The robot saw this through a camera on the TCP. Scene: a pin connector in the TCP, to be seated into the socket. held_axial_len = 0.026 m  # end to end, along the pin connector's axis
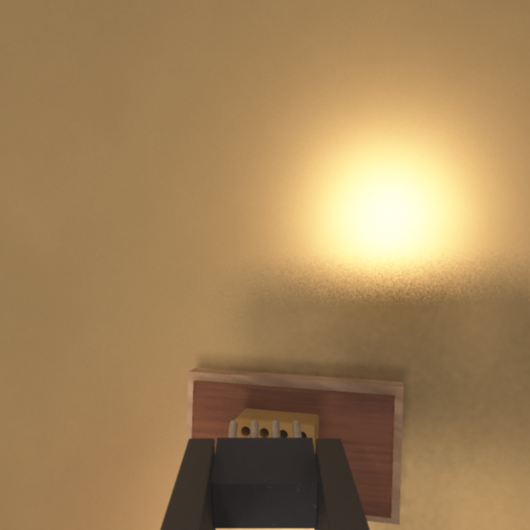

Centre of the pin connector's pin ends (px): (265, 433)
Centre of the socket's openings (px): (273, 443)
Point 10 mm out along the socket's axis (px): (265, 455)
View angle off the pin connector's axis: 33°
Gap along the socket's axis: 12 mm
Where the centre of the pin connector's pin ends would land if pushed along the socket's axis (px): (274, 420)
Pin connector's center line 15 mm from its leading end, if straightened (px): (250, 452)
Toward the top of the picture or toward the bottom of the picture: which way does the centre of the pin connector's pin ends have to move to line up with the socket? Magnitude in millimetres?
6 mm down
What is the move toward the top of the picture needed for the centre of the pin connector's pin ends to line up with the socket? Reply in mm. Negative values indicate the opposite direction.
-6
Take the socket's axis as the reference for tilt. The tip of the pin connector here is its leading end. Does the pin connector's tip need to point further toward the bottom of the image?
Yes
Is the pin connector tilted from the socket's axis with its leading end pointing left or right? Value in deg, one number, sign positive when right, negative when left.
-11
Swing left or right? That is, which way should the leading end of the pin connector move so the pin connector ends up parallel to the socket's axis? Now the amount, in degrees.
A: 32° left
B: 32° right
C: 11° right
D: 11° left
C
